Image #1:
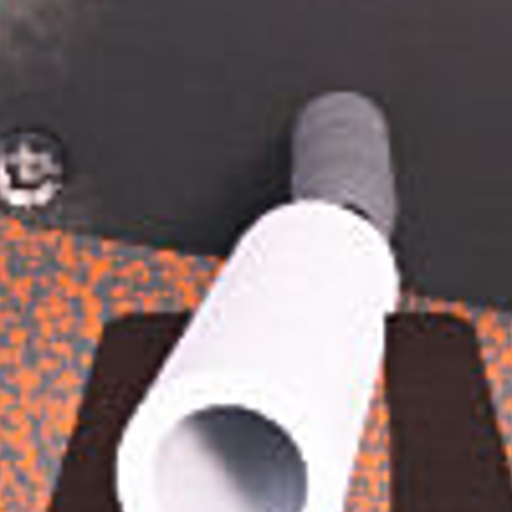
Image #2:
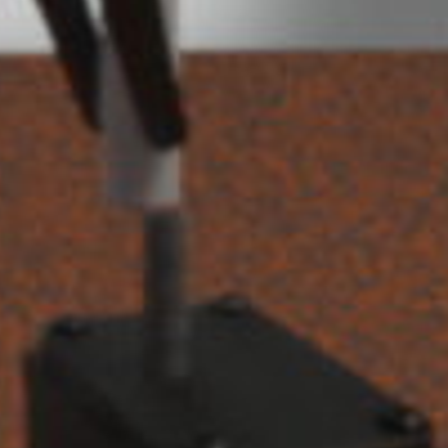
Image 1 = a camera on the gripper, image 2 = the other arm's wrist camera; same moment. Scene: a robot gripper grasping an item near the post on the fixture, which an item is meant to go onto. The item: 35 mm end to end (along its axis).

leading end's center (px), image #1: x=314, y=282
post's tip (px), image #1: x=344, y=231
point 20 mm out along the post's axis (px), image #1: x=349, y=334
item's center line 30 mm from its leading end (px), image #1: x=245, y=443
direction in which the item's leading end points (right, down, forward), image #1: [0.13, -0.17, 0.98]
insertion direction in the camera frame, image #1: [0.01, -0.21, 0.98]
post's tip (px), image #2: x=166, y=214
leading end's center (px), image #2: x=141, y=203
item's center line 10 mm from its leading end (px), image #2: x=140, y=138
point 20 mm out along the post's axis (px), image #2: x=169, y=83
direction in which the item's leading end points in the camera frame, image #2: [0.04, 0.96, 0.28]
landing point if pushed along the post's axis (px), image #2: x=141, y=214
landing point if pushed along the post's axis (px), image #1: x=314, y=274
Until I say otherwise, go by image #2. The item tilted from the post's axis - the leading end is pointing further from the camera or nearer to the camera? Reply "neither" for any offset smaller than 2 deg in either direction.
nearer
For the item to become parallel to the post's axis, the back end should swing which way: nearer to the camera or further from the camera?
nearer
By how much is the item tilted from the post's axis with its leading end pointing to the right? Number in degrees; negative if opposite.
2
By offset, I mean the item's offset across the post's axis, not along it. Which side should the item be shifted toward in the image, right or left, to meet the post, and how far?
Right, 4 mm
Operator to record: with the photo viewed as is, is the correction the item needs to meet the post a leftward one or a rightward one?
Rightward
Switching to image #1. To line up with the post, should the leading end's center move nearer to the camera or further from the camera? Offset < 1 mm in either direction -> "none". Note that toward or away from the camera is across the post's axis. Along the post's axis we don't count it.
nearer
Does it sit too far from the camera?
Yes.
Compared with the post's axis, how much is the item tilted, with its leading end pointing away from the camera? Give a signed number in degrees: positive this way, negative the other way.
3
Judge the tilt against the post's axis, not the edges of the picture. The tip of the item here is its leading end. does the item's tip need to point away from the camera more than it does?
no
